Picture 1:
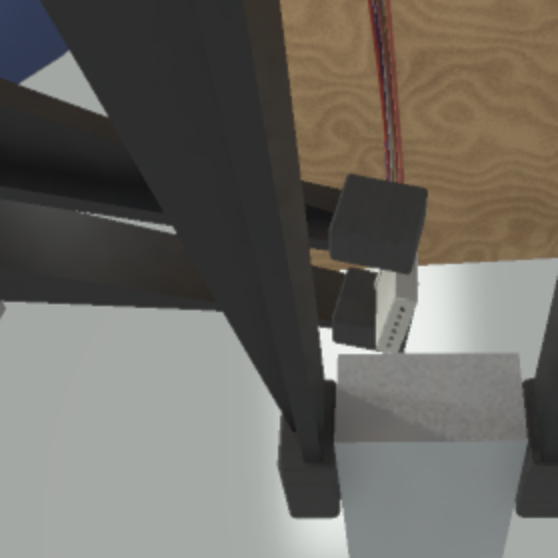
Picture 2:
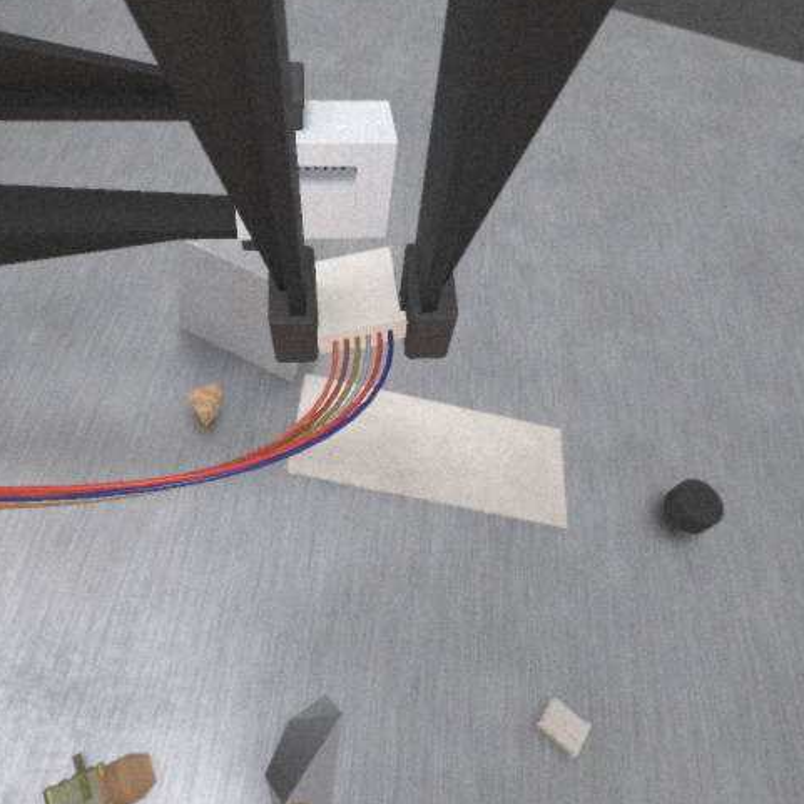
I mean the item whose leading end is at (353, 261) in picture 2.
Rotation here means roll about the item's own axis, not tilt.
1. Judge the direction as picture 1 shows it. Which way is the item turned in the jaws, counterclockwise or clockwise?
Clockwise
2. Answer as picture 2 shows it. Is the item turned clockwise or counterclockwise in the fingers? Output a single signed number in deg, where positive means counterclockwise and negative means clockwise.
12
